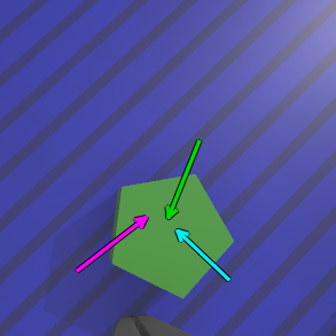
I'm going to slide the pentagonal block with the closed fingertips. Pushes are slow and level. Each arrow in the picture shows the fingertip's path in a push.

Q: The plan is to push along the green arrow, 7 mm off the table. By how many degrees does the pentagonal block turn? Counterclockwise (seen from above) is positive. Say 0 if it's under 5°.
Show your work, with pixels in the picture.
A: The push goes from [199, 141] to [168, 217].
In the picture, it goes mostly down.
The center of mass is at [164, 231].
The push's line passes through the center of mass.
Pushing down, through the center of mass, slides it with almost no turn.
Answer: 0
